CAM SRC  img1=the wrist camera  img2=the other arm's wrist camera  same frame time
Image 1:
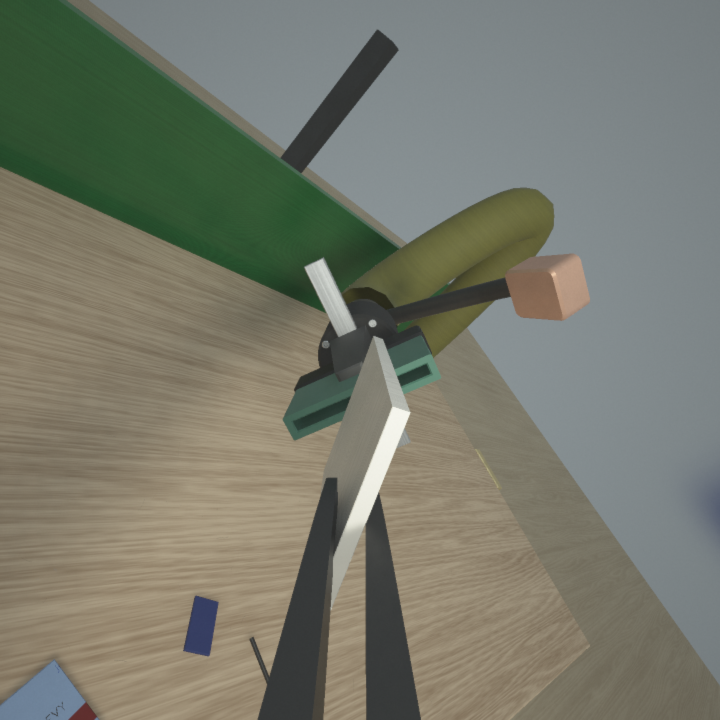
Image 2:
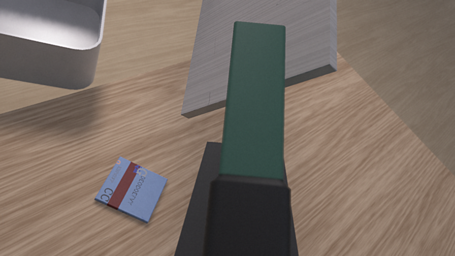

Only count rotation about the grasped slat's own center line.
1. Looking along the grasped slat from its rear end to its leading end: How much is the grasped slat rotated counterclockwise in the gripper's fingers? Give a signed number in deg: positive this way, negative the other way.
-20

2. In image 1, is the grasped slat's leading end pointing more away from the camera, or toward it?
Away

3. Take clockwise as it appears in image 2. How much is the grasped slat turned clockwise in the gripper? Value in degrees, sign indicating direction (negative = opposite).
-20

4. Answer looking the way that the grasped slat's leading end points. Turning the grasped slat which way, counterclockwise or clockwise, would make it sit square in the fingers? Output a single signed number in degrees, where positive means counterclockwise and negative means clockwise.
20
